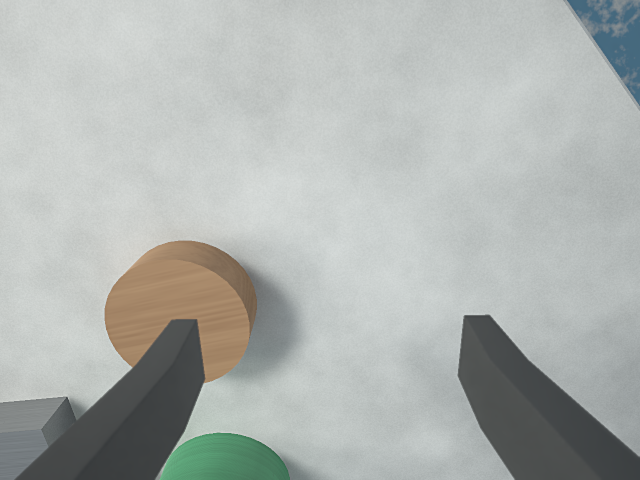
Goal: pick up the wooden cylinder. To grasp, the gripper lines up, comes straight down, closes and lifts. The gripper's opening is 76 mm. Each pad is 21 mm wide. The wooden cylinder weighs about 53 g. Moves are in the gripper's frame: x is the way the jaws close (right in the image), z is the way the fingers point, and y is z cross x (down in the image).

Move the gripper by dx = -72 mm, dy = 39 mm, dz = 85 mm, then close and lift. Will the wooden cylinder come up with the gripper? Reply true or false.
true
